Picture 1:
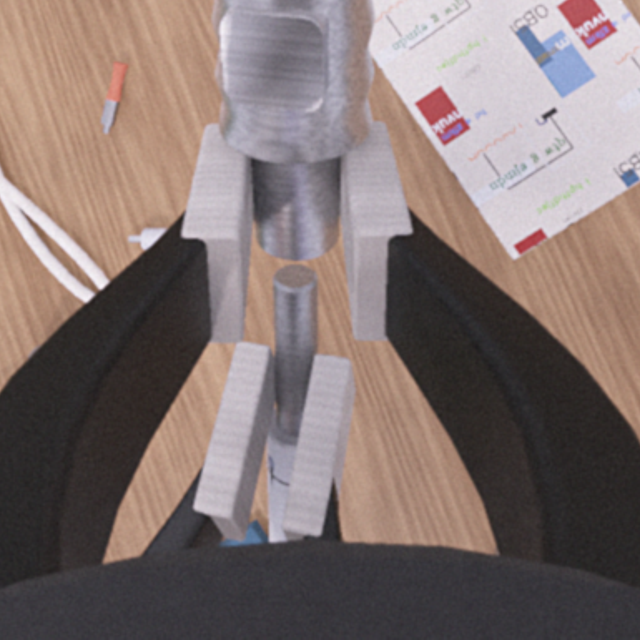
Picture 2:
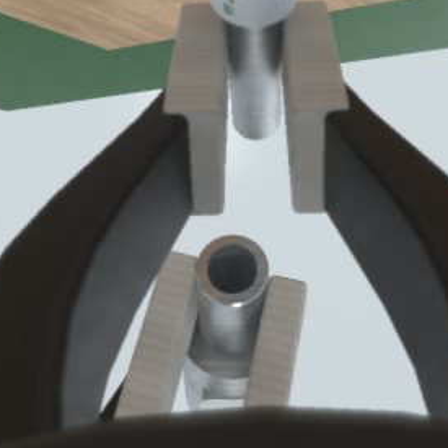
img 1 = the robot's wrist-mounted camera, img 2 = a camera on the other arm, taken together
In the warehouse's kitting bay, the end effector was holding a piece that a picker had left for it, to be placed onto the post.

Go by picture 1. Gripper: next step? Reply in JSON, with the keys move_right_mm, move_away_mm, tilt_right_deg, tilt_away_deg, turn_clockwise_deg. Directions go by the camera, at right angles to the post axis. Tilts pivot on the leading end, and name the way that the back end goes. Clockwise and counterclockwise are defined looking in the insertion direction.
{"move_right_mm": -0.6, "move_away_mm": 22.0, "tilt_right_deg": 0, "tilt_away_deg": 6, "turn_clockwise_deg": 0}
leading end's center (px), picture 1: (297, 232)
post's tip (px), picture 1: (295, 275)
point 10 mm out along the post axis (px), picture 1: (294, 237)
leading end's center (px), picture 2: (232, 268)
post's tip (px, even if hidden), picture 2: (256, 120)
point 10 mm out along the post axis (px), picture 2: (256, 143)
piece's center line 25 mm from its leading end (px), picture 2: (233, 319)
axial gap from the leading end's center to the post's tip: 26 mm
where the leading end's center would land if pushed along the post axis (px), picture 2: (227, 218)
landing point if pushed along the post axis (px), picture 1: (298, 344)

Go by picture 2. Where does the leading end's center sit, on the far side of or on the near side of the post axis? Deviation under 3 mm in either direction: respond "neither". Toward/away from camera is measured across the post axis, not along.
near side
